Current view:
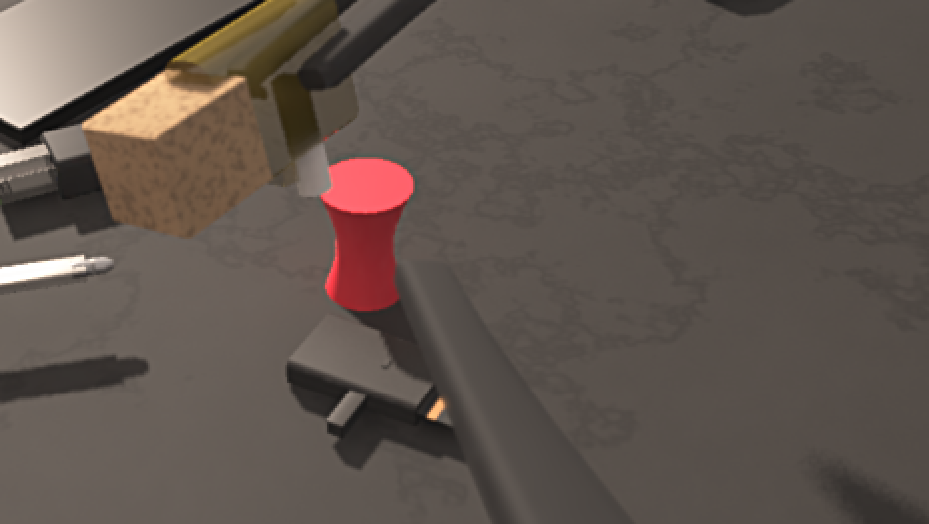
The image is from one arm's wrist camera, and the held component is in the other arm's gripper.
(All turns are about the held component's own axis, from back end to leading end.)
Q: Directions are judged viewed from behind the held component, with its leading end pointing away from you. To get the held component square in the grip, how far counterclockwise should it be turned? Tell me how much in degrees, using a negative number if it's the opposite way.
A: -5
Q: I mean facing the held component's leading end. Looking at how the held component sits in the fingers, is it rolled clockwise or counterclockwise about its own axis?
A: clockwise
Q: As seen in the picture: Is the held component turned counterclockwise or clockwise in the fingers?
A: clockwise
